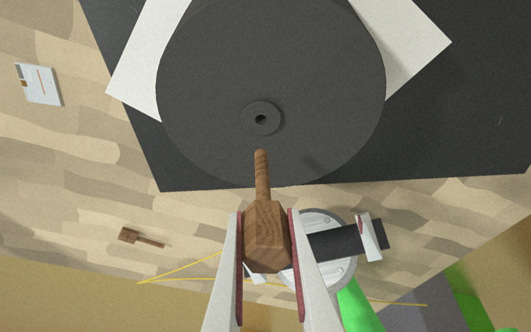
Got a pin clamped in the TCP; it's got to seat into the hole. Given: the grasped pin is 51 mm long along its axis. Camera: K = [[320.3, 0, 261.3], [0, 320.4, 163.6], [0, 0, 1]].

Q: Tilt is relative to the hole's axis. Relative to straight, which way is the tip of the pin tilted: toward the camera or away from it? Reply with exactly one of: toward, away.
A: away

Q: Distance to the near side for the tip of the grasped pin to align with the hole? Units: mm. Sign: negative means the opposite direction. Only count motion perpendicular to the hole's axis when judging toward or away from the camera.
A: 2

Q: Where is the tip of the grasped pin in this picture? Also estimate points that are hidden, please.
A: (260,154)

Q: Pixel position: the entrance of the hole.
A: (261,119)

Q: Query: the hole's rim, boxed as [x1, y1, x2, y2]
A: [255, 114, 267, 124]

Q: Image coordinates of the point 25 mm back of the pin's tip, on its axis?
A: (263,197)

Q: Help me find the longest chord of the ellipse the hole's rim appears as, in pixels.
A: 12 px

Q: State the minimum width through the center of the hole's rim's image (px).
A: 10 px

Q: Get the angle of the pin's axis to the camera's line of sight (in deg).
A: 36°

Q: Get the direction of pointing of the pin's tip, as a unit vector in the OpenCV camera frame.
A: [-0.04, -0.62, 0.79]

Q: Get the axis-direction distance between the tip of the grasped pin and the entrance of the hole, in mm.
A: 21 mm

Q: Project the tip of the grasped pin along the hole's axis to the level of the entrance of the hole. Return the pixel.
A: (260,123)
